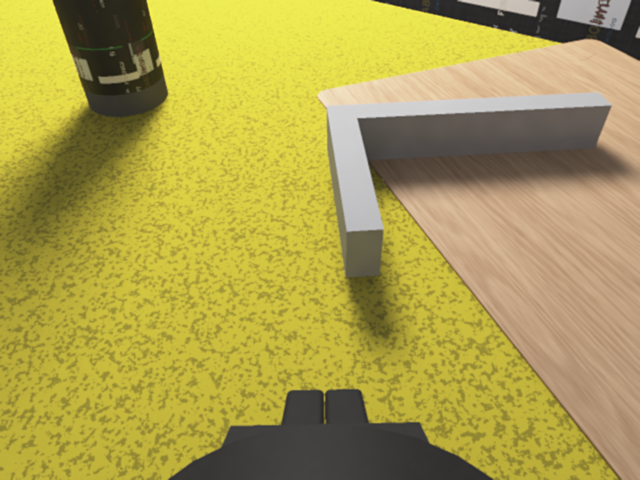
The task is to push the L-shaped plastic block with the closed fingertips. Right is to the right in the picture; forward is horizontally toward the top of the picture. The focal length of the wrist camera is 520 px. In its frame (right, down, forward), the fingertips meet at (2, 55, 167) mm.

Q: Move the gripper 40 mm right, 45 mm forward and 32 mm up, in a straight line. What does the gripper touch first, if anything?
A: Nothing

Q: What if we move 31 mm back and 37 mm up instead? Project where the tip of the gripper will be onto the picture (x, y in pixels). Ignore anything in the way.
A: (323, 450)

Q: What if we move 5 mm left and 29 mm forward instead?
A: (311, 336)

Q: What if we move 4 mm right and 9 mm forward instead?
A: (336, 385)

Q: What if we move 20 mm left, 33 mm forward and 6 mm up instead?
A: (269, 317)
